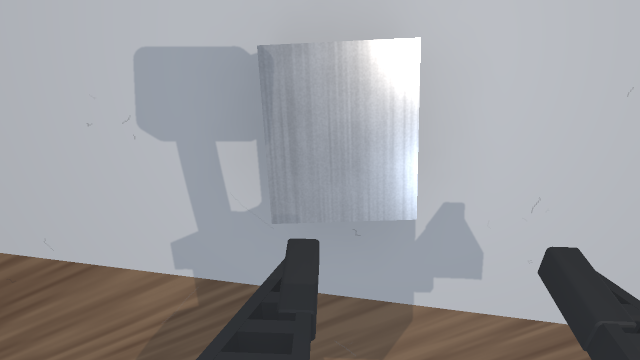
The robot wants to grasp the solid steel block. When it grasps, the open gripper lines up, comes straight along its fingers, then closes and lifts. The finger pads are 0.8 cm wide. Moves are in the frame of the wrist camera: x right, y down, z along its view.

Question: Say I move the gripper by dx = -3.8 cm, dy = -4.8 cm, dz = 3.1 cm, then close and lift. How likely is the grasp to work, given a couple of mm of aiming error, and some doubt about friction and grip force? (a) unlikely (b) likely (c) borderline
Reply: a

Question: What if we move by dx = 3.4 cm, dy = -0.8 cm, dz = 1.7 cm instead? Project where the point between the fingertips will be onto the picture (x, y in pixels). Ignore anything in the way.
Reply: [520, 221]

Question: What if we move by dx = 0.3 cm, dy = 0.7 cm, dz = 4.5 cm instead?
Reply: [406, 251]
